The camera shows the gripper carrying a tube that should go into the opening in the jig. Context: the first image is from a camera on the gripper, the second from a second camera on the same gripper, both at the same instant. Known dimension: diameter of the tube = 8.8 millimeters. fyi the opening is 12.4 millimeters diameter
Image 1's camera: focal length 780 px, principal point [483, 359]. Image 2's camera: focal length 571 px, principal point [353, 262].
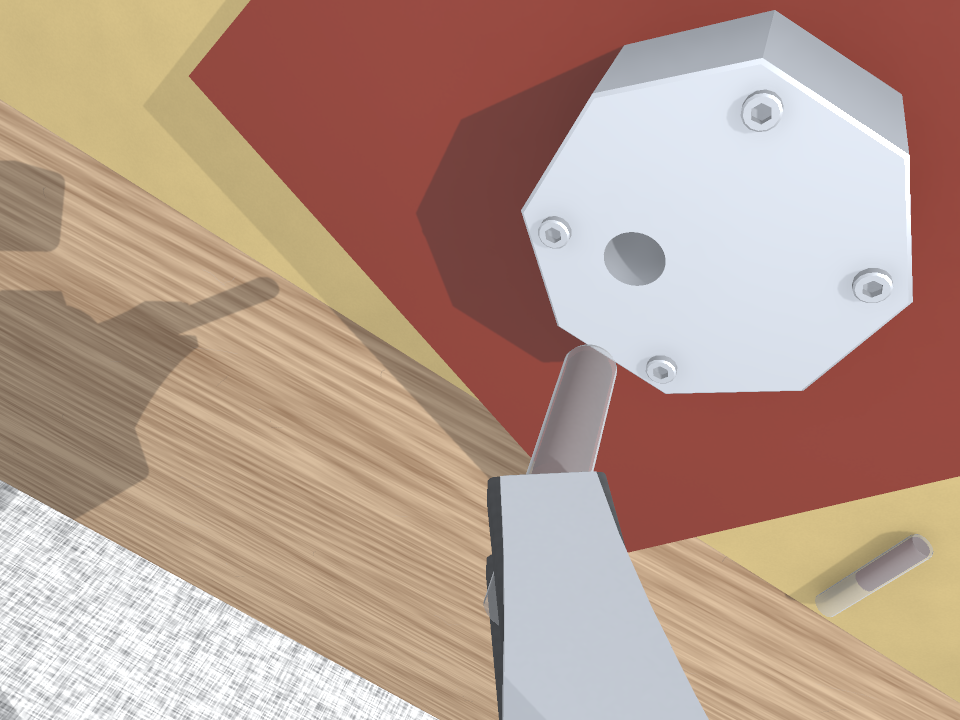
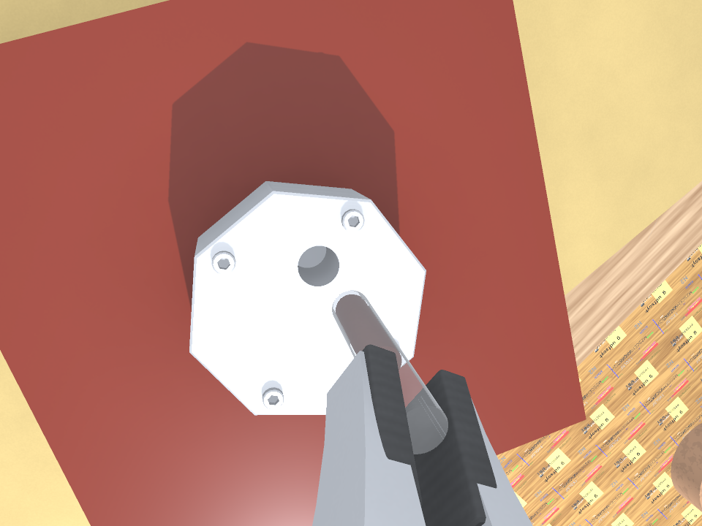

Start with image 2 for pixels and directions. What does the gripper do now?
Swing the tube's back end 5° toward the top of the picture, pivoting on its tip. Move the tube 1 mm left. Then guide it straight in.
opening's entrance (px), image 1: [634, 259]
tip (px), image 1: [591, 364]
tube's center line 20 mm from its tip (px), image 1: [567, 444]
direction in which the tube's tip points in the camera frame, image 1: [0.27, -0.58, 0.77]
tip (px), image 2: [349, 306]
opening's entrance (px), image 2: [318, 266]
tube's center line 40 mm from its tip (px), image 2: [403, 398]
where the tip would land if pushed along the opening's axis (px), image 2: [323, 268]
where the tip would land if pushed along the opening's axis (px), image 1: [635, 252]

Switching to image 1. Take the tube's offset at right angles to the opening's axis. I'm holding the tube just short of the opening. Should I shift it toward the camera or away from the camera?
I should shift it away from the camera.
